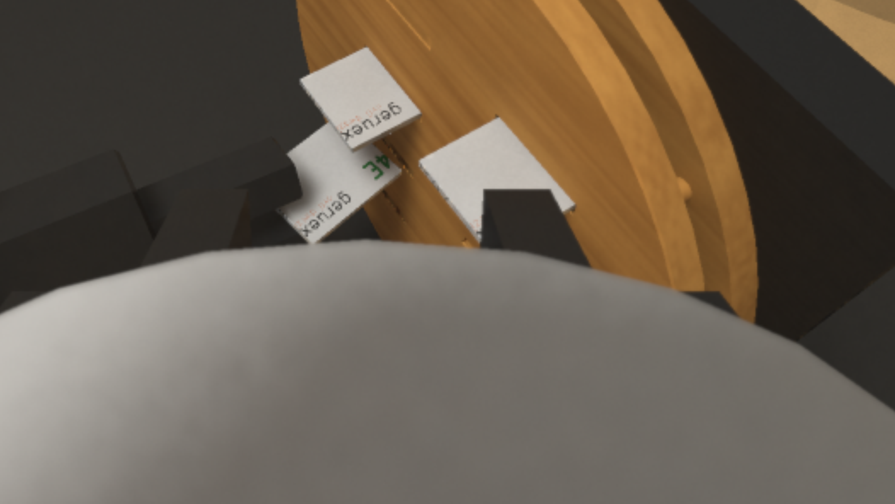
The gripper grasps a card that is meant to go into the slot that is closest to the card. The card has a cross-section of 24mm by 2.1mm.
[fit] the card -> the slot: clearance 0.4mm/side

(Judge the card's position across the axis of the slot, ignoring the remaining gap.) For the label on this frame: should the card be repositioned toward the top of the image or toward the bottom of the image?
Bottom

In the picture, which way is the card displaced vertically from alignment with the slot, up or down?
Up

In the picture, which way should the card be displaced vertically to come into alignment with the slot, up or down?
Down

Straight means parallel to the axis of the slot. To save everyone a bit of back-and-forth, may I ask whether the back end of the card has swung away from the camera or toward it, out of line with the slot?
Toward

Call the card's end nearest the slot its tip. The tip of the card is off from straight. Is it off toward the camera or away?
away

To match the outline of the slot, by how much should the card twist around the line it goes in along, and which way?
Anticlockwise, 3°.

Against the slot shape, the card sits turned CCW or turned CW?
CW

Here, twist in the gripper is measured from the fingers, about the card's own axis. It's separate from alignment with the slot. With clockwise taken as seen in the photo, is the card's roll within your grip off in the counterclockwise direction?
No

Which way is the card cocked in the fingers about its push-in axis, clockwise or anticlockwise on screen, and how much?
clockwise, 28°

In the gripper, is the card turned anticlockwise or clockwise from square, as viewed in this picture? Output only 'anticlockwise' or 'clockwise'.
clockwise

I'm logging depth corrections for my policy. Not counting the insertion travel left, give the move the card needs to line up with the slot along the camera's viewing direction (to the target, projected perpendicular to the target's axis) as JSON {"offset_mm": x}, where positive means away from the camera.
{"offset_mm": 3.0}

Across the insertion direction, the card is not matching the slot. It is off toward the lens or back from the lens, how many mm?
Toward the lens, 3.0 mm.

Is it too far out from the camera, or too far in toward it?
Too far in toward the camera, 3.0 mm.

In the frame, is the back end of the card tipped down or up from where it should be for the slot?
down

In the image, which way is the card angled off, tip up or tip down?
Tip up

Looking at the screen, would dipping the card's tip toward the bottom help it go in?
Yes
